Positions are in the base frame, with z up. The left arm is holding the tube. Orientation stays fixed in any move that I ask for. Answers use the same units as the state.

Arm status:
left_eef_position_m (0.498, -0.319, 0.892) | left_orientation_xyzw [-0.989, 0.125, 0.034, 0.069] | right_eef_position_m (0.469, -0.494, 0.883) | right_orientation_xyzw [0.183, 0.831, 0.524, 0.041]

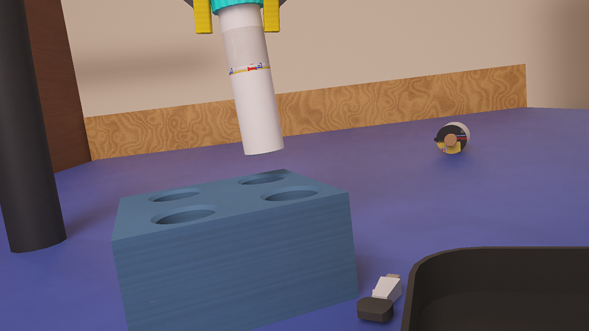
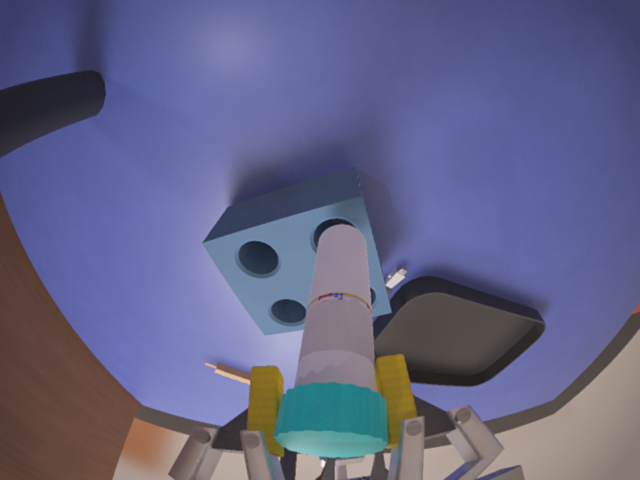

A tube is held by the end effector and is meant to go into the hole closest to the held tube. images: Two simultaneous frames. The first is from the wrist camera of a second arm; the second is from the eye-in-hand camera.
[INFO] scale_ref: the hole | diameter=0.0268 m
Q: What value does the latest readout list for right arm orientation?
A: [0.183, 0.831, 0.524, 0.041]

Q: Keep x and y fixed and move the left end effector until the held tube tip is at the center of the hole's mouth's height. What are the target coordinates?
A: (0.498, -0.319, 0.877)
